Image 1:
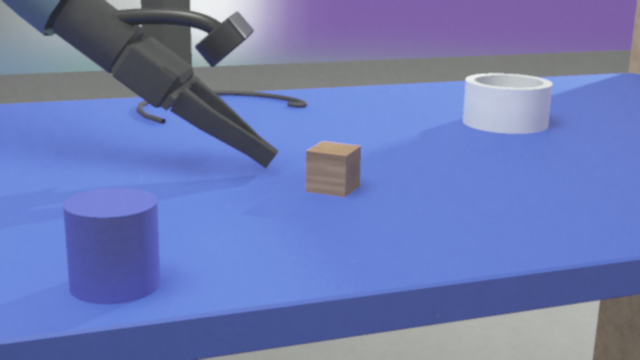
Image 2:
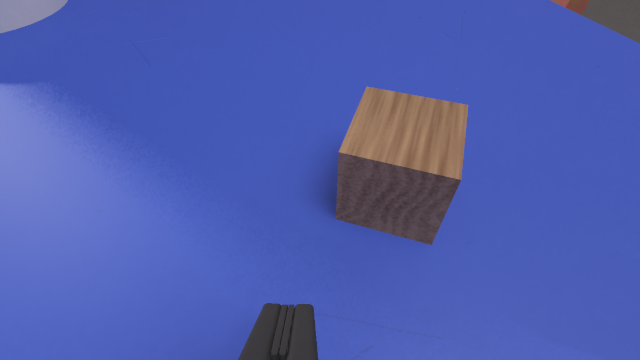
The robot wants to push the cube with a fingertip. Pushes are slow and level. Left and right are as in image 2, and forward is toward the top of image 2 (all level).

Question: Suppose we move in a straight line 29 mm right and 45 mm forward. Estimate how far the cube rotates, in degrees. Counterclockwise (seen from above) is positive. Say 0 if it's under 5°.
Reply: 0

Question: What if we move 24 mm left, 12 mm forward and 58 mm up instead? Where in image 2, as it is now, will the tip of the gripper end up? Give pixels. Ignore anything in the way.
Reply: [116, 143]

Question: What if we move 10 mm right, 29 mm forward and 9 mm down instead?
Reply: [326, 250]

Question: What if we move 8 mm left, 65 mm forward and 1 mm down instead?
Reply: [279, 157]
